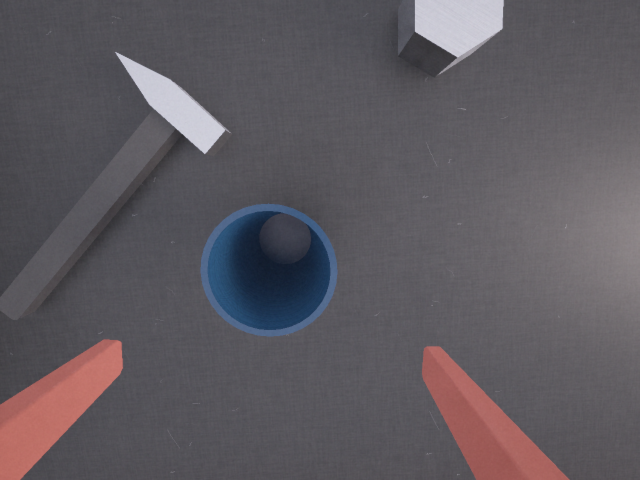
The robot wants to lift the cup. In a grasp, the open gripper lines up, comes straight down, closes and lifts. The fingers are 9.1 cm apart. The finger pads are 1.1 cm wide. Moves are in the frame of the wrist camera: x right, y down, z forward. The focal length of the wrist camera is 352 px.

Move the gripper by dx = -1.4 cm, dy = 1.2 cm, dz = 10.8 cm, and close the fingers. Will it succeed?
No.

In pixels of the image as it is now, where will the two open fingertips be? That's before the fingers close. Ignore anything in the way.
(199, 315) and (349, 319)

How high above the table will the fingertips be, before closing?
8.1 cm

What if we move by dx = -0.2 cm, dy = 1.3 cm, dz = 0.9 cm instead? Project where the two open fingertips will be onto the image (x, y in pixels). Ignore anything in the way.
(131, 384) and (408, 389)

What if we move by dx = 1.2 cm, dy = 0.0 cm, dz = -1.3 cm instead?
(140, 371) and (483, 378)
